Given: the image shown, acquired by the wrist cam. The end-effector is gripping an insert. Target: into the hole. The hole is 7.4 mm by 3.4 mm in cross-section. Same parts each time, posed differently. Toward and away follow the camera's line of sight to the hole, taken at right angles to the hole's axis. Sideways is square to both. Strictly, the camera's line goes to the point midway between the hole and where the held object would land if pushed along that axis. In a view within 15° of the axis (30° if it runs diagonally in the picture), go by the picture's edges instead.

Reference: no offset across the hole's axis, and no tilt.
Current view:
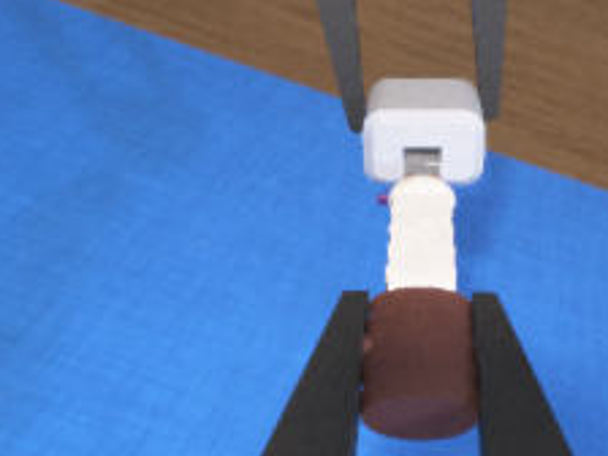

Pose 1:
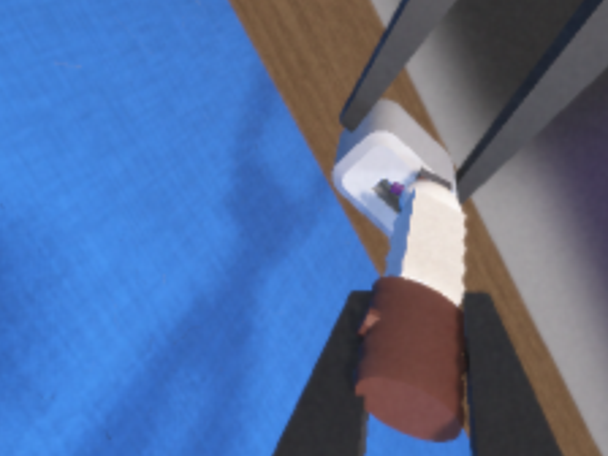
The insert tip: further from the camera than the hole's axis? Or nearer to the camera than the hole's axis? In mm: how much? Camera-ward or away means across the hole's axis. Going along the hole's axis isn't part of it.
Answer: Nearer, 4 mm
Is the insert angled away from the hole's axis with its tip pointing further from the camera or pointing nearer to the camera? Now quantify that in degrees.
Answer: Further, 1 deg

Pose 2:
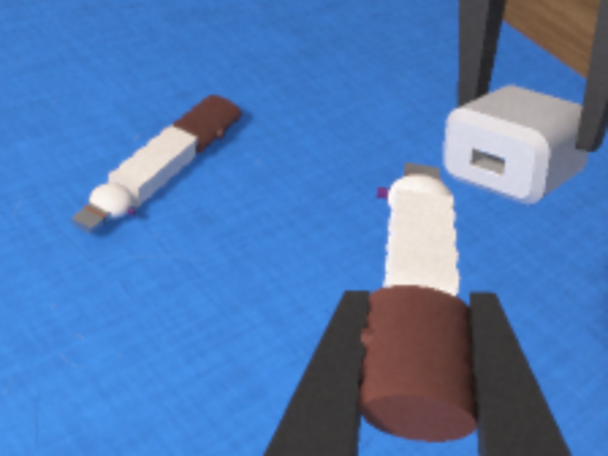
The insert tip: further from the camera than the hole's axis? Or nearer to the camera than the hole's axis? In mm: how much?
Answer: Further, 2 mm
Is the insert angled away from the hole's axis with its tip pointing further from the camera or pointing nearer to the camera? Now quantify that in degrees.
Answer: Further, 28 deg

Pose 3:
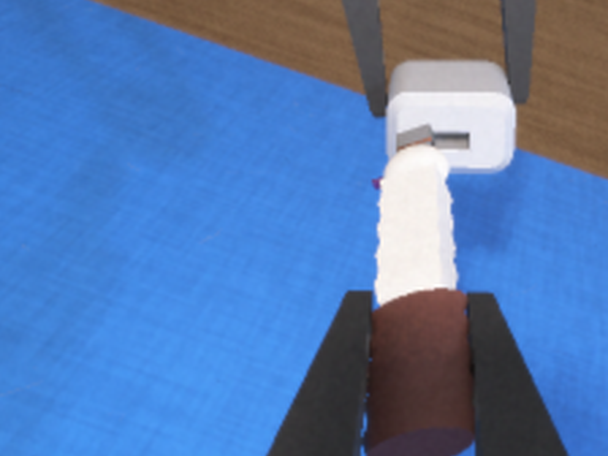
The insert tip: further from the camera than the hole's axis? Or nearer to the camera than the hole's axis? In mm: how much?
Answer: Nearer, 2 mm
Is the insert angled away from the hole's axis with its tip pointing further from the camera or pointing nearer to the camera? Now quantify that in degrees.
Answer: Nearer, 10 deg

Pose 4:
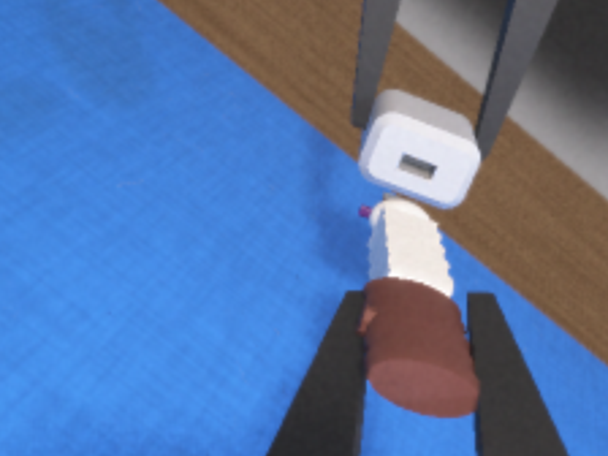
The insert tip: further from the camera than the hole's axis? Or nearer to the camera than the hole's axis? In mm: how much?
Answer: Further, 1 mm
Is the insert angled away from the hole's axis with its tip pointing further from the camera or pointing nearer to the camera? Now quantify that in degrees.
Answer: Further, 4 deg

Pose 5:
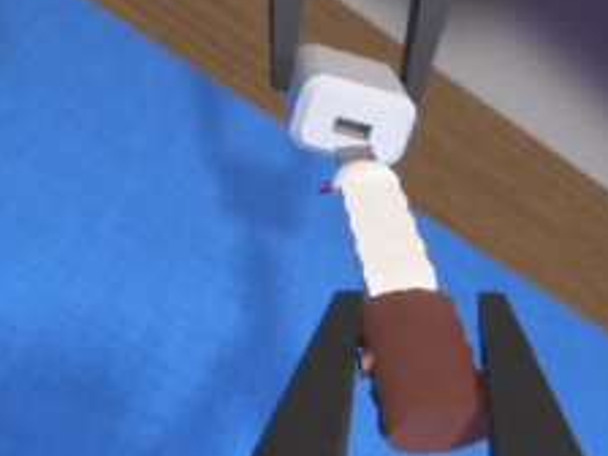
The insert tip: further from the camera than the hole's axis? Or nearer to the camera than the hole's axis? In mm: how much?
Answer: Nearer, 1 mm
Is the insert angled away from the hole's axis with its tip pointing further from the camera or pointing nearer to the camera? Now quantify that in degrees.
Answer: Nearer, 3 deg

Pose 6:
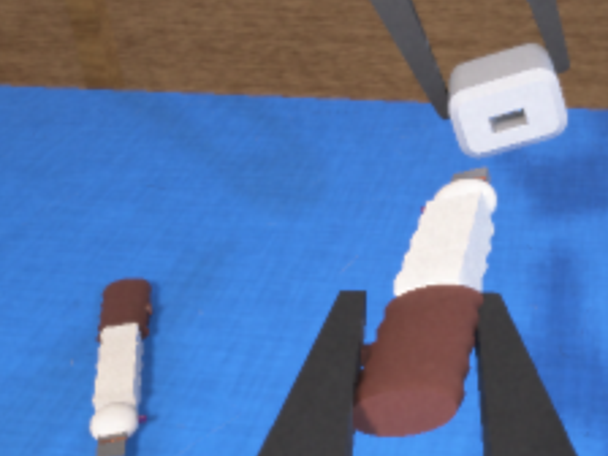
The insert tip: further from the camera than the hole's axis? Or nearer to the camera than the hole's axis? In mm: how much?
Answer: Further, 1 mm
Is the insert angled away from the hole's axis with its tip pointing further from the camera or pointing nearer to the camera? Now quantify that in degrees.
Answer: Further, 2 deg

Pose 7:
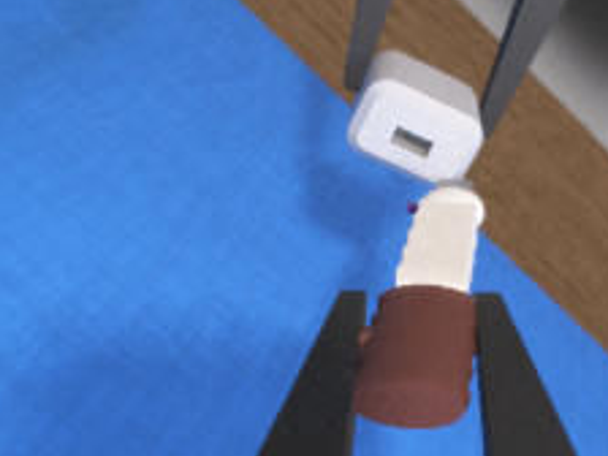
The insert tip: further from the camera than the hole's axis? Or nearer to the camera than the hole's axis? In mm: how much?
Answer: Further, 8 mm
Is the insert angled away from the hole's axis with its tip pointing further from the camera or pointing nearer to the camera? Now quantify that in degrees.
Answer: Further, 4 deg
